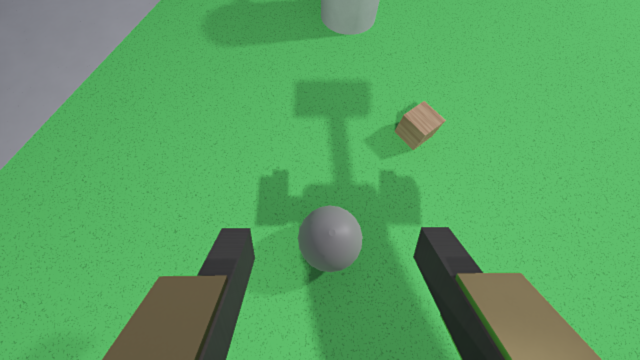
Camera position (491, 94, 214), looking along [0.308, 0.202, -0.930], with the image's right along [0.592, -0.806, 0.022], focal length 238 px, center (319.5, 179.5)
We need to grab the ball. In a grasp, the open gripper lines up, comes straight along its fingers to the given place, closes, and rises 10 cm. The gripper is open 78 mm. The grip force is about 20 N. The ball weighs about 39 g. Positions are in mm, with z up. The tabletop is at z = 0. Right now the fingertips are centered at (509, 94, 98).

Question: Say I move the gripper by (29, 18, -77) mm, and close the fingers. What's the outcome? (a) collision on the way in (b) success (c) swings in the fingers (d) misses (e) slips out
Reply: b
